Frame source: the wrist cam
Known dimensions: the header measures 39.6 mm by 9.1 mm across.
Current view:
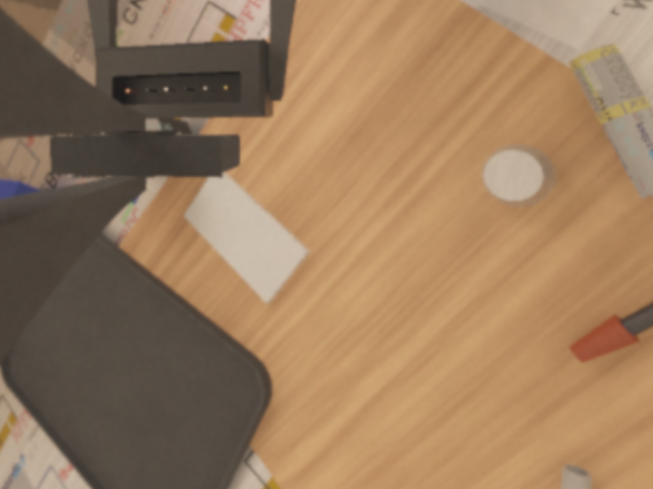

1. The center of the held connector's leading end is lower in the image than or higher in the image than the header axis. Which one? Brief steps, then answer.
Leading end at (167, 150), header at (174, 88)
Gap along the axis ≈ 18.6 mm
Pushed straight in, it lands at (184, 147)
Its miss has a component of 58.8 px toward the bottom of the picture
Scale that way ≈ 3.37 px/mm
Offset = 58.8 / 3.37 = 17.4 mm
=> lower

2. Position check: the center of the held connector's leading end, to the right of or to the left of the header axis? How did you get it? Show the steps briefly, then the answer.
Leading end at (167, 150), header at (174, 88)
Gap along the axis ≈ 18.6 mm
Pushed straight in, it lands at (184, 147)
Its miss has a component of 10.0 px right
Scale that way ≈ 3.27 px/mm
Offset = 10.0 / 3.27 = 3.1 mm
=> right

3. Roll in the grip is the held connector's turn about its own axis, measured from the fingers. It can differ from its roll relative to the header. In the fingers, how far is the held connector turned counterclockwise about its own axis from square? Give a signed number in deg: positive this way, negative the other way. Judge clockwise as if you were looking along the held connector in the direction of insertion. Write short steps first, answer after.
Across its leading end, its midline runs from (167, 134) to (167, 166)
Square in the fingers, that would run from (167, 134) to (167, 166)
So it's rolled about 0°
=> 0

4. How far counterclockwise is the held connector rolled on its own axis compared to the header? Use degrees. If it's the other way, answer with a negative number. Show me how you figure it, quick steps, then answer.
Across its leading end, its midline runs from (167, 134) to (167, 166)
Matched to the header, that would run from (167, 134) to (167, 166)
So it's rolled about 0°
=> 0
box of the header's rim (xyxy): [111, 70, 241, 105]
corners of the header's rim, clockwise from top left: (111, 75), (241, 70), (241, 102), (112, 105)
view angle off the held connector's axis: 16°
